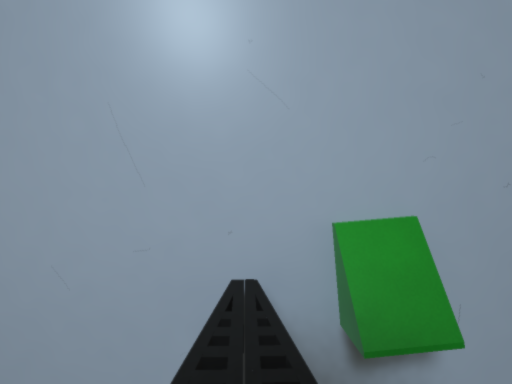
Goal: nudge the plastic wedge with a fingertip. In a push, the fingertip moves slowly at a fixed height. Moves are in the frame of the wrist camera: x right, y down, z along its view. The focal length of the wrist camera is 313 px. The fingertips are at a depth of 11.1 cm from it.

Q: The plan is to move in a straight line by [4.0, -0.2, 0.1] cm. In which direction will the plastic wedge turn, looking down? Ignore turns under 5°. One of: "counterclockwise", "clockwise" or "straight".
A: straight

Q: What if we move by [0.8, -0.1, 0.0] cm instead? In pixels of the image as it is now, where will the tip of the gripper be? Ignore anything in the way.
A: [267, 299]
